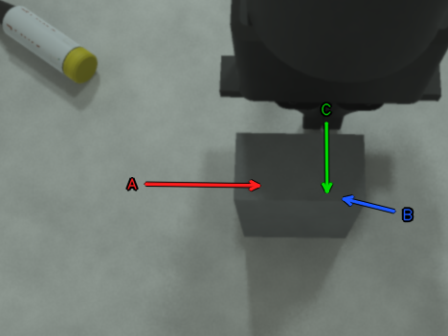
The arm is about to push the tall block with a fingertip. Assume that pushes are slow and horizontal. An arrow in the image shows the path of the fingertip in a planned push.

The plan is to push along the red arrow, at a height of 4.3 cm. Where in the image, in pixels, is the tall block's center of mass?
(297, 191)

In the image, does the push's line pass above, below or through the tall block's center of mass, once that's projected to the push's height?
Through it

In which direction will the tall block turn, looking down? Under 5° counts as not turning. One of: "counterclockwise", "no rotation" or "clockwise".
no rotation
